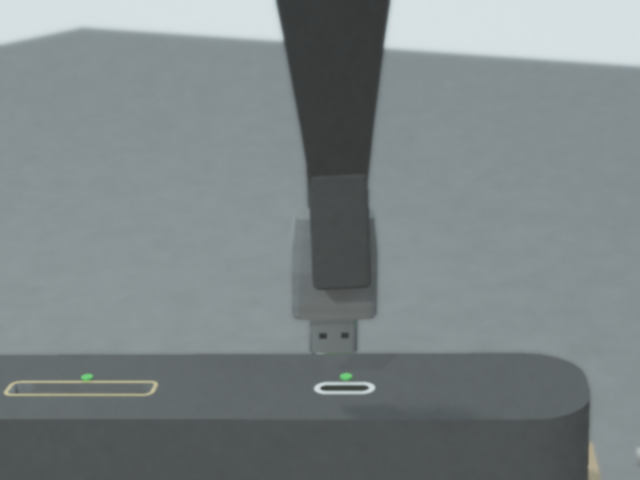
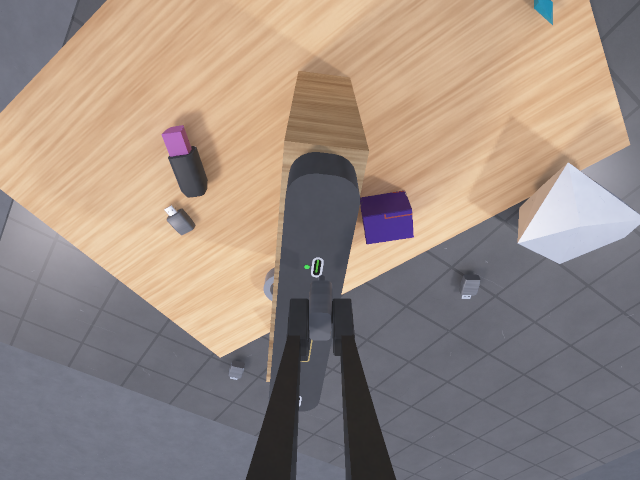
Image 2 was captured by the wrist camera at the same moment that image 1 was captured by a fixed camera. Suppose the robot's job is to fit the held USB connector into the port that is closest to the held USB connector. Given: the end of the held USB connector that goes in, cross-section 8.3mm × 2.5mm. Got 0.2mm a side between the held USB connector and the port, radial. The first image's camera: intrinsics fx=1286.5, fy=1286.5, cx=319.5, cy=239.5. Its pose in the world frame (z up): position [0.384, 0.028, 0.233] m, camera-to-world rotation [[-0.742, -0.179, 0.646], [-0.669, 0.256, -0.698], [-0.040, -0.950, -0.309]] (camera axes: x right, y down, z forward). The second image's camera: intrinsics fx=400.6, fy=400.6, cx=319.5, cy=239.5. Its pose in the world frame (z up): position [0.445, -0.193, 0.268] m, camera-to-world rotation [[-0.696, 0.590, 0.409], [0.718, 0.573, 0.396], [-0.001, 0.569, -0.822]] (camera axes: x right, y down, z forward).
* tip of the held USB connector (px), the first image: (333, 351)
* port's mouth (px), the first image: (344, 388)
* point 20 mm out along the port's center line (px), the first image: (340, 278)
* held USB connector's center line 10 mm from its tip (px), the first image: (333, 295)
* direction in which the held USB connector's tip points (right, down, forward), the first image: [0.00, 0.96, 0.28]
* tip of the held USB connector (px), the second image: (321, 283)
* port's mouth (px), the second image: (317, 267)
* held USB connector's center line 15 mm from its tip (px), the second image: (320, 308)
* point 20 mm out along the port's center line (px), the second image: (316, 301)
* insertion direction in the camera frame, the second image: [0.00, -0.57, 0.82]
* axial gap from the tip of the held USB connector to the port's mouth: 7.7 mm
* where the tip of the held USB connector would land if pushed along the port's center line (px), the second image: (321, 270)
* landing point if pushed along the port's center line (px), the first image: (335, 393)
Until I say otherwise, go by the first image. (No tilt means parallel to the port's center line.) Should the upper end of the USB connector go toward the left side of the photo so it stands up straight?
Yes
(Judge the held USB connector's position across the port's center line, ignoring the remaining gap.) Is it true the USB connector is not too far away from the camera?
Yes
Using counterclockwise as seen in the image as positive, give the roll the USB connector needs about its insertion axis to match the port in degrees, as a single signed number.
-7
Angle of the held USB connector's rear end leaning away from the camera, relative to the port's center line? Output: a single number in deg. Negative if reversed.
2
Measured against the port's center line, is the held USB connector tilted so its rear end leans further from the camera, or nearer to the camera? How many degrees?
2° further
